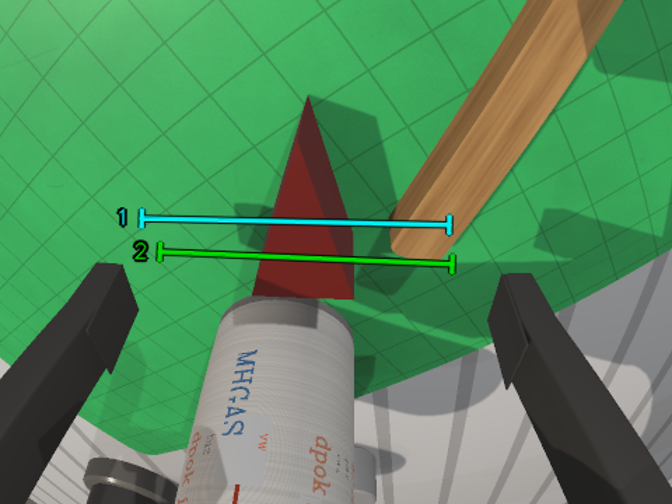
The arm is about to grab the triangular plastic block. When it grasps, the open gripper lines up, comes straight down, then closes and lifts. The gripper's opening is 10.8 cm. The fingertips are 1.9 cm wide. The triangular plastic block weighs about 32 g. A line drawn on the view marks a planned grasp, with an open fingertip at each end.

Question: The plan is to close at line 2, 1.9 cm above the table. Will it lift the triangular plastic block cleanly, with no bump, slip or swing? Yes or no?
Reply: Yes
